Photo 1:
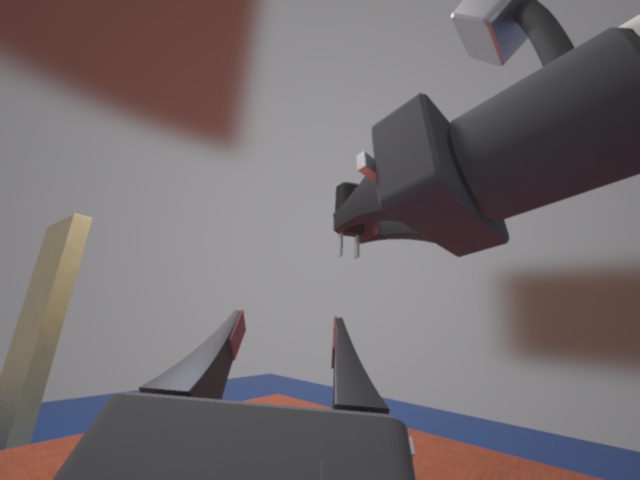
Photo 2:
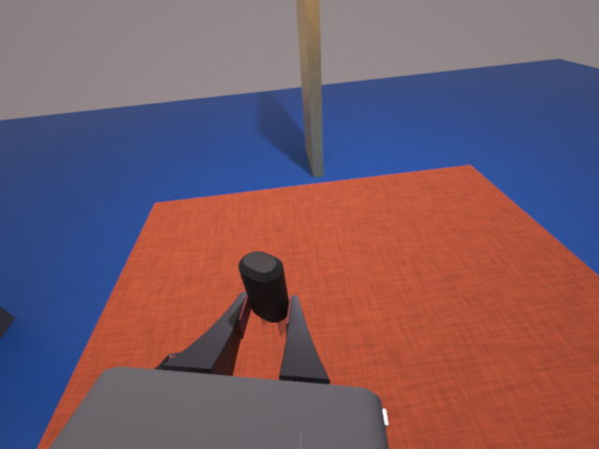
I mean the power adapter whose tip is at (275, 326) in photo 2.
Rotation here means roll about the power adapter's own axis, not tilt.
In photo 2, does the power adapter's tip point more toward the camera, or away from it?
away

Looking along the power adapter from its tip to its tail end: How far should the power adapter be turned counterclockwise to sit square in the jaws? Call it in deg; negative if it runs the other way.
-28

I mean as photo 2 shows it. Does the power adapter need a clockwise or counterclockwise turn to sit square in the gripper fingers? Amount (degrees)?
28° counterclockwise

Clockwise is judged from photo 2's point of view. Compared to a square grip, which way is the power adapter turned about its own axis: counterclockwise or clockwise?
clockwise
